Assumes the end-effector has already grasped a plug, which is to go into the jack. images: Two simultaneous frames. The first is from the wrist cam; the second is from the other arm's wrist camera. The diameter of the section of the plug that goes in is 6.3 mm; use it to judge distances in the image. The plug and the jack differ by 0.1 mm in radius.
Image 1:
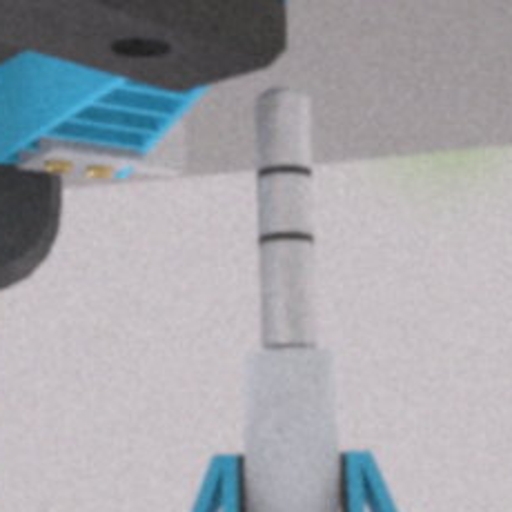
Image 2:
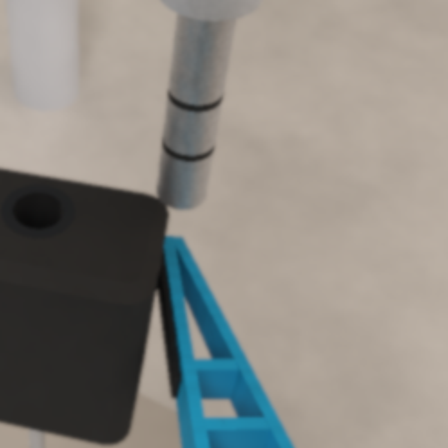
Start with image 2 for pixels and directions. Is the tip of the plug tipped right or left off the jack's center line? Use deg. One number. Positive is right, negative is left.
1
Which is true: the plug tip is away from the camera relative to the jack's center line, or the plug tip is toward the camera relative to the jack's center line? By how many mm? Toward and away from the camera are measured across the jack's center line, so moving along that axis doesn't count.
away, 3 mm
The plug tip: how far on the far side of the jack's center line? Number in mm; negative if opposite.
3
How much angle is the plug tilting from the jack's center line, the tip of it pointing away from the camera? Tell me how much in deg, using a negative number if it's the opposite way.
-2
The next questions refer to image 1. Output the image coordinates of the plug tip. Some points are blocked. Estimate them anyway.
(282, 93)
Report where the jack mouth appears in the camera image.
(140, 47)
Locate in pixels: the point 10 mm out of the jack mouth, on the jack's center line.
(143, 143)
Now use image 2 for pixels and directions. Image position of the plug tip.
(180, 198)
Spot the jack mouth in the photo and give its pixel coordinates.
(38, 210)
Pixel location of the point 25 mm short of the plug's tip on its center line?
(204, 32)
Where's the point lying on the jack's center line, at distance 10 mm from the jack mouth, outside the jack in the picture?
(39, 154)
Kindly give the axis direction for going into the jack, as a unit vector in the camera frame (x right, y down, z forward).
[0.01, 0.66, 0.75]
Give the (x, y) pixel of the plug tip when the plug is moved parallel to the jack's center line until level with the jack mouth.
(178, 209)
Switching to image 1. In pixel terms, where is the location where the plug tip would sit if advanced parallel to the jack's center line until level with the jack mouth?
(281, 74)
